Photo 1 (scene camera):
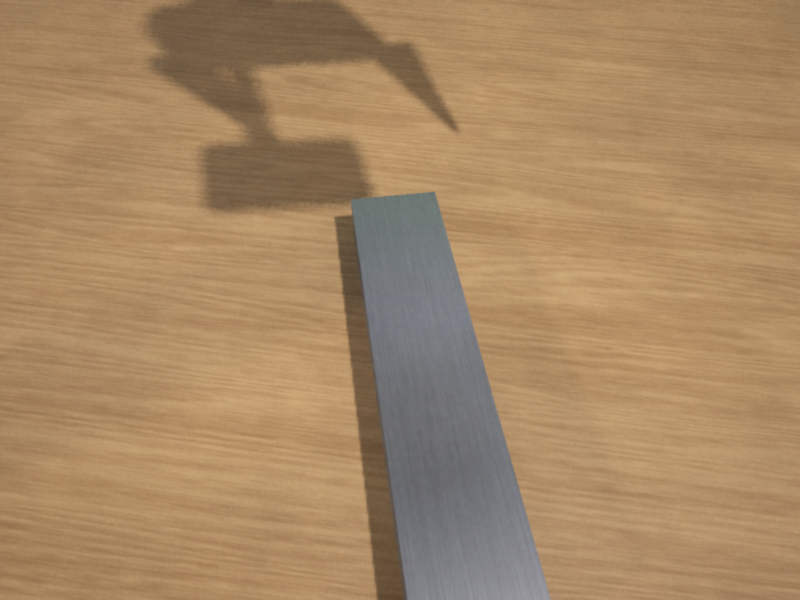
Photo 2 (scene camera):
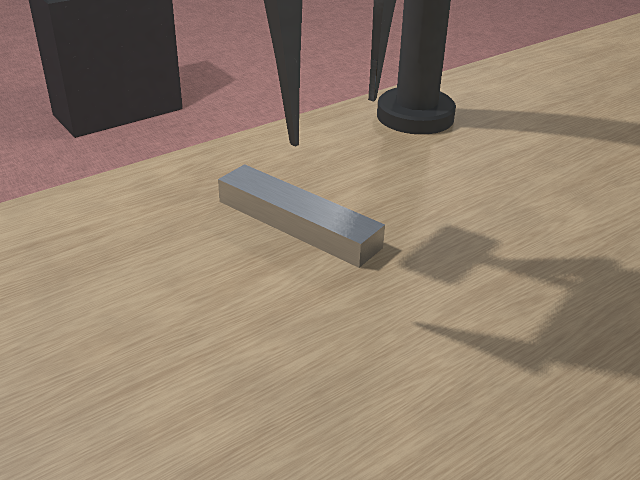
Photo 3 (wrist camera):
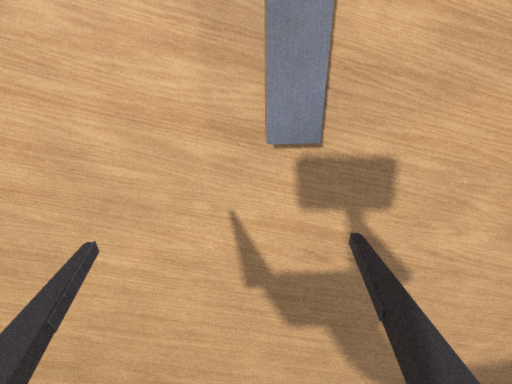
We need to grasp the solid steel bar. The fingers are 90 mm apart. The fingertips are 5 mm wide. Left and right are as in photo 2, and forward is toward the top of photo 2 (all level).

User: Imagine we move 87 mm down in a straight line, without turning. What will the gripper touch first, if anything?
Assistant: Nothing
